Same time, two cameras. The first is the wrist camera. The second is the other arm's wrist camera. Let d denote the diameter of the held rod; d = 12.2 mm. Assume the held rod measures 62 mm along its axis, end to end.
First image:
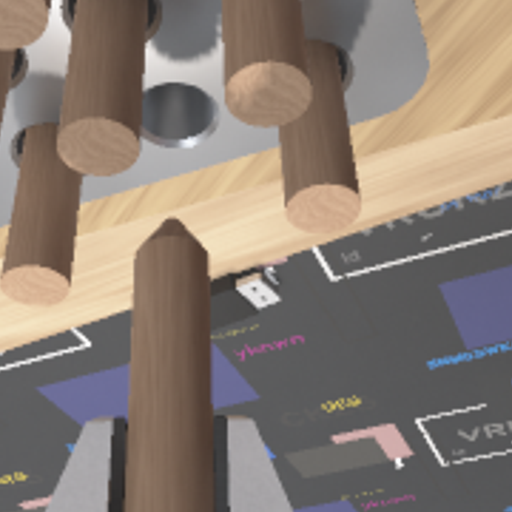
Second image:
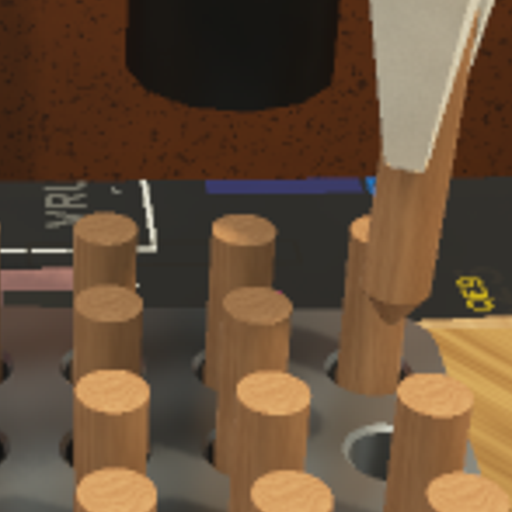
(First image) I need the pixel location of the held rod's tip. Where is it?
[172, 222]

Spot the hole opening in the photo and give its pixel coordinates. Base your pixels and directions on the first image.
[175, 116]

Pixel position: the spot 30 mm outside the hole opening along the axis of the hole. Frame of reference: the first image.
[172, 238]

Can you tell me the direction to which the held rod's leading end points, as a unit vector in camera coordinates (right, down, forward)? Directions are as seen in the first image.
[-0.03, -0.79, 0.62]

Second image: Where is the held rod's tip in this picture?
[389, 320]

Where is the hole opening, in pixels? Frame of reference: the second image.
[390, 452]

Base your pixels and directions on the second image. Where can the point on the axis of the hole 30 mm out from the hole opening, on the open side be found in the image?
[405, 318]

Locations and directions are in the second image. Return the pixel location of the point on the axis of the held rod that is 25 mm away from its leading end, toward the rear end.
[409, 200]

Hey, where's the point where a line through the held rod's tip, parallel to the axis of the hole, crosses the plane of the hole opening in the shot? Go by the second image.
[375, 448]

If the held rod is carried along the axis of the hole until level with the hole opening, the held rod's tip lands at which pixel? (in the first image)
[174, 105]

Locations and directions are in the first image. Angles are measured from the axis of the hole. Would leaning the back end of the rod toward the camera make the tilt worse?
No

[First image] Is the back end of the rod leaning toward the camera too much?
No

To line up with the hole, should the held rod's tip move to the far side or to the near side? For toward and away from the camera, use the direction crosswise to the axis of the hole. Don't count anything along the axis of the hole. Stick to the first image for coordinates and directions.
far side

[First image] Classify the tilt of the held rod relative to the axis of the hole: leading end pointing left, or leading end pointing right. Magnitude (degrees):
left, 1°
